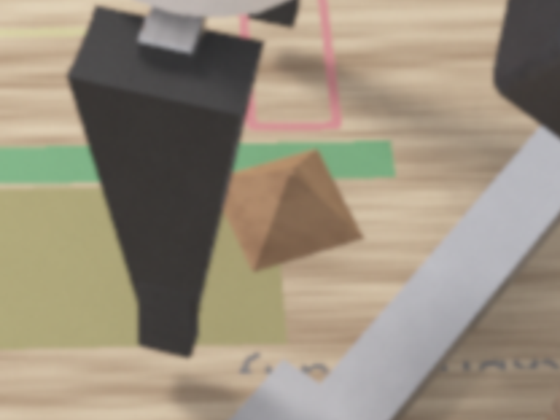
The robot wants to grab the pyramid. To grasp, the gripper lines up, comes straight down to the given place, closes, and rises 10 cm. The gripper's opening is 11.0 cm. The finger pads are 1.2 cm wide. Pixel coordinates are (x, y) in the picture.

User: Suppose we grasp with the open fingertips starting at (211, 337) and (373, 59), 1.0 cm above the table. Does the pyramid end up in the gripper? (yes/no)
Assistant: no
